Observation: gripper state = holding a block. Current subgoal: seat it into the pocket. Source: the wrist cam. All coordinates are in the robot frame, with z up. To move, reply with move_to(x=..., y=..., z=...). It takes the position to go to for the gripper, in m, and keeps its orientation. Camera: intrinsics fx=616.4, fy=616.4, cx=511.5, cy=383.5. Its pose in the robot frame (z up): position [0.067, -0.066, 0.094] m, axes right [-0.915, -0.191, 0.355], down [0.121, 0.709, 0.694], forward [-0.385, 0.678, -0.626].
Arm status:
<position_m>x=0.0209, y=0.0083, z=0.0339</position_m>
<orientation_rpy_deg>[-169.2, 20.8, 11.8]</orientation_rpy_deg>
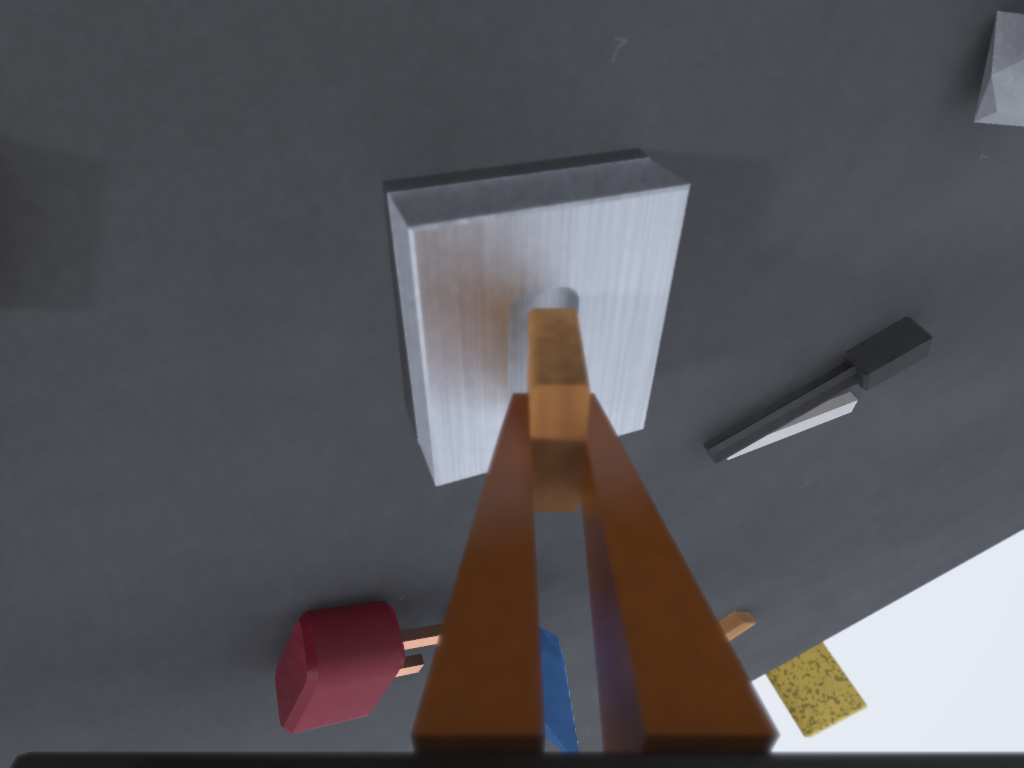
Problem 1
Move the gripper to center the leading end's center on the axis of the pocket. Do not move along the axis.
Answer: move_to(x=0.0207, y=0.0094, z=0.0341)
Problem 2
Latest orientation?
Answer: [-169.2, 20.8, 11.8]
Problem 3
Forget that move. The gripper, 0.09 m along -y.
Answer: move_to(x=0.0209, y=-0.0817, z=0.0339)
